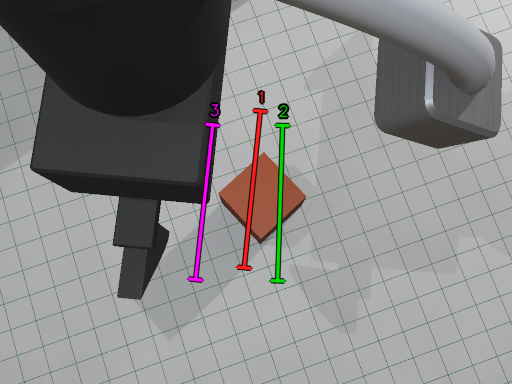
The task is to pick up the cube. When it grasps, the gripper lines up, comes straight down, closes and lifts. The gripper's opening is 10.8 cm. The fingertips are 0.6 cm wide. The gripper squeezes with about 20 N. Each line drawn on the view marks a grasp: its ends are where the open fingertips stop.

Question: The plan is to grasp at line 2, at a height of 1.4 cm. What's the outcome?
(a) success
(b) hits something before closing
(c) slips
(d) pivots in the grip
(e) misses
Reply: c
